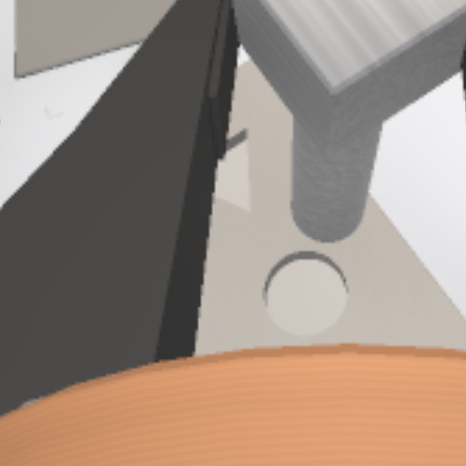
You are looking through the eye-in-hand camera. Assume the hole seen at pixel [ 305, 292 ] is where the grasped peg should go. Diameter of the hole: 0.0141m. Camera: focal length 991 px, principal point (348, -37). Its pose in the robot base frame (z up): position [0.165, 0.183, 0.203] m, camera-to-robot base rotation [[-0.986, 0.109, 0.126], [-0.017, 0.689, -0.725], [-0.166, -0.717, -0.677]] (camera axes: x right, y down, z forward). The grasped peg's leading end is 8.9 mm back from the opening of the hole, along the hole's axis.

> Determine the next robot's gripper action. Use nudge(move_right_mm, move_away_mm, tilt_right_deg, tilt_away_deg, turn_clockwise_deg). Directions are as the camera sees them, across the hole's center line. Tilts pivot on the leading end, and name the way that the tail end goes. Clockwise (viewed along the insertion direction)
nudge(-5.0, -11.4, -3, 1, 0)
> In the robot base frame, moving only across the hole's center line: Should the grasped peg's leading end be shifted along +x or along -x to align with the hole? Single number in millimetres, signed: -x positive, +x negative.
-4.0
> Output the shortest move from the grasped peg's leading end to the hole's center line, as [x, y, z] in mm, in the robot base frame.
[4.0, 11.6, -2.1]
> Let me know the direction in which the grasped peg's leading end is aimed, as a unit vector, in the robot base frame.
[0.22, -0.24, -0.95]
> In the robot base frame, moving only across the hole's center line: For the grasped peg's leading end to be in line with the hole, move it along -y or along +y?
+y
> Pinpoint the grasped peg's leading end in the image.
(327, 206)
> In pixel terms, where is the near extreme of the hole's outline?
(309, 335)
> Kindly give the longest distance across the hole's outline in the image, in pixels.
85 px
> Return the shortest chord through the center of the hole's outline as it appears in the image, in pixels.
82 px
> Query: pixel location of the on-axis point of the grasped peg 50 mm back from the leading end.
(343, 74)
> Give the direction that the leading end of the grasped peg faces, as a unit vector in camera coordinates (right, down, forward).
[-0.06, 0.54, 0.84]
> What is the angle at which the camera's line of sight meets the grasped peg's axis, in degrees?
19°
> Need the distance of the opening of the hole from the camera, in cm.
17.7 cm
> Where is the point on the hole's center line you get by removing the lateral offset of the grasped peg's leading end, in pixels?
(303, 277)
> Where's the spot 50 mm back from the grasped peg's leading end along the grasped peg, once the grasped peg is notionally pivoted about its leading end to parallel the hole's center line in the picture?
(320, 70)
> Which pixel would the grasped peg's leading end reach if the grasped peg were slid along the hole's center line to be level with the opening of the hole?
(328, 223)
